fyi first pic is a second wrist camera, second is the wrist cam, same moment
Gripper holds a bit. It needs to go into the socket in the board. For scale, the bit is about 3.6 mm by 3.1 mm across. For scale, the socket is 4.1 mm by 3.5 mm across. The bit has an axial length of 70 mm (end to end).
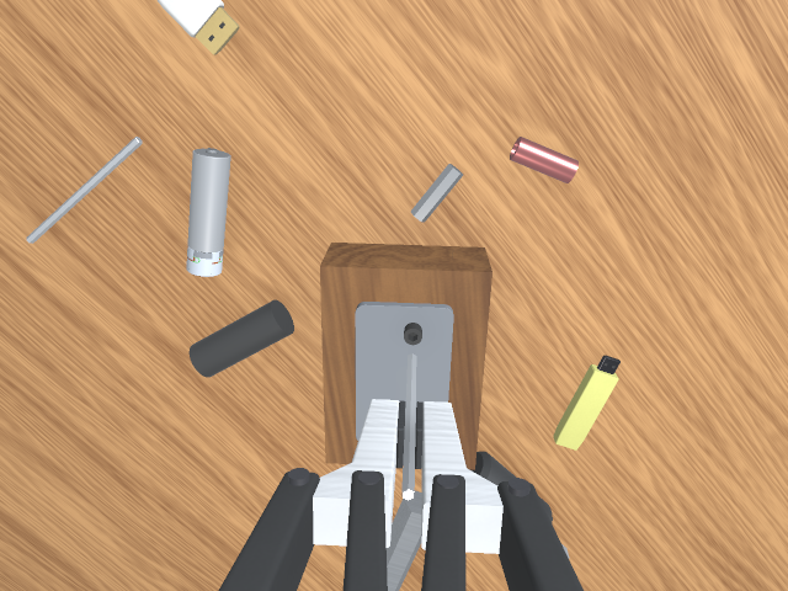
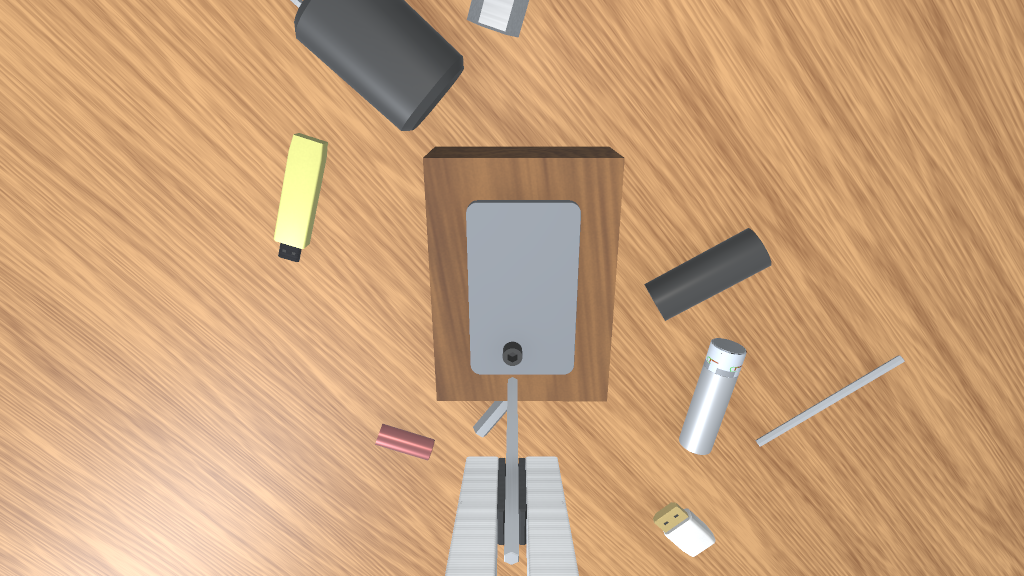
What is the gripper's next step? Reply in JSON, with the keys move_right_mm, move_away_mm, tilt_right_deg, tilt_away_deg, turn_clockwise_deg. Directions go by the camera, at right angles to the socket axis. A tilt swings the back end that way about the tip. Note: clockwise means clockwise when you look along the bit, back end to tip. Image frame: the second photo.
{"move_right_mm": 0.0, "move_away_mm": 0.0, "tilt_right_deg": 0, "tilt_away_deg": 0, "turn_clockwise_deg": 0}
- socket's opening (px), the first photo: (412, 336)
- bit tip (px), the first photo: (412, 357)
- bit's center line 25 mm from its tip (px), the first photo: (411, 395)
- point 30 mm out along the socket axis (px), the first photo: (411, 377)
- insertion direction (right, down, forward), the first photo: [0.05, -0.38, 0.92]
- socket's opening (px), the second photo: (512, 357)
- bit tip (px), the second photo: (512, 381)
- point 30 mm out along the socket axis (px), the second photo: (512, 405)
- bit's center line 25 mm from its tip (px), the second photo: (512, 427)
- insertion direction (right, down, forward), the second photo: [0.00, -0.36, 0.93]
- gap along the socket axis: 0.016 m
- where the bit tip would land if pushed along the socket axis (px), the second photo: (512, 357)
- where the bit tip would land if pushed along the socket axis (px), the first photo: (412, 336)
